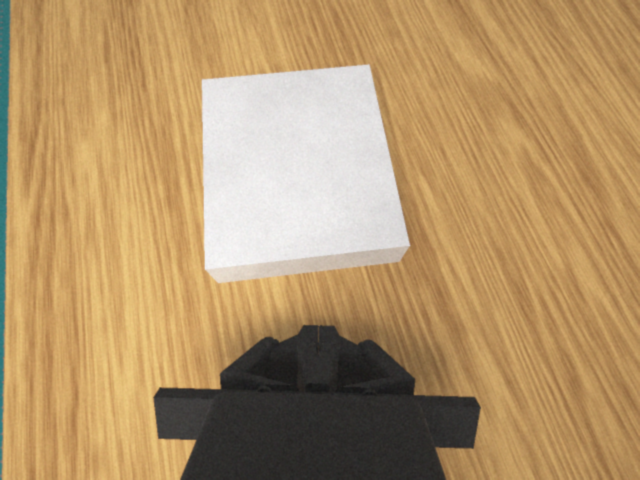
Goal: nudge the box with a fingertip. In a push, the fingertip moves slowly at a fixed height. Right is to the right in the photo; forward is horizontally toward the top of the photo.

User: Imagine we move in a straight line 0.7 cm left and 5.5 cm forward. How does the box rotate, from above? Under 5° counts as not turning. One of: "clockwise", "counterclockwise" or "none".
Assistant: none

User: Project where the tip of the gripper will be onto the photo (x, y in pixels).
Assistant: [305, 230]

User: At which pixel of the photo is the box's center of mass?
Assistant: [297, 168]

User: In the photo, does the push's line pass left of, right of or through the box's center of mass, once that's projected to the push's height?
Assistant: Through it

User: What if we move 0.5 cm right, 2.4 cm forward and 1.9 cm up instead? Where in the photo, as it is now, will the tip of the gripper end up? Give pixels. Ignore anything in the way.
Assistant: [330, 279]

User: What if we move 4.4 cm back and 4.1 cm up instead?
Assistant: [318, 470]

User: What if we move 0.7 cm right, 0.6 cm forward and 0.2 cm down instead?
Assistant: [333, 329]

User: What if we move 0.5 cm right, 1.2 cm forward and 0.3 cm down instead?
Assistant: [329, 317]
